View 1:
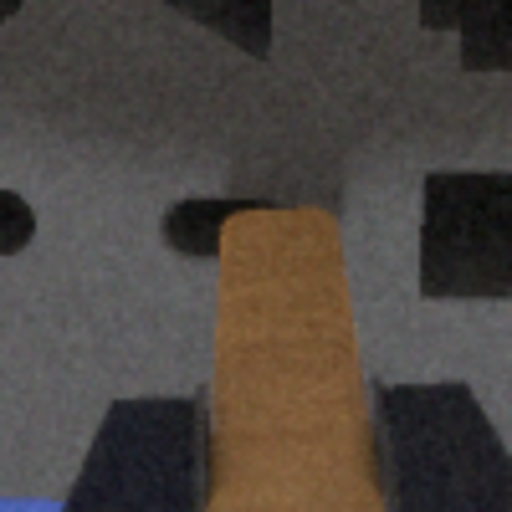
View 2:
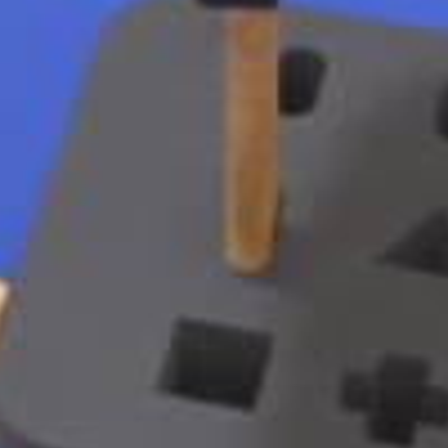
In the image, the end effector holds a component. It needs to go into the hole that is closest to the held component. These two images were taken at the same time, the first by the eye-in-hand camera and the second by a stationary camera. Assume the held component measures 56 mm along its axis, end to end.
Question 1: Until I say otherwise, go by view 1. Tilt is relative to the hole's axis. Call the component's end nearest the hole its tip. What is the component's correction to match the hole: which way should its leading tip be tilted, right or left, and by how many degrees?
Right, 4 degrees

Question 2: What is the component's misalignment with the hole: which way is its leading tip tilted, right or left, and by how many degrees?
Left, 4 degrees

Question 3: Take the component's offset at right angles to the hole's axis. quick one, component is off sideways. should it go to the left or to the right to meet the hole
to the left

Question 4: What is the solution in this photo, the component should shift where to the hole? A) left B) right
A
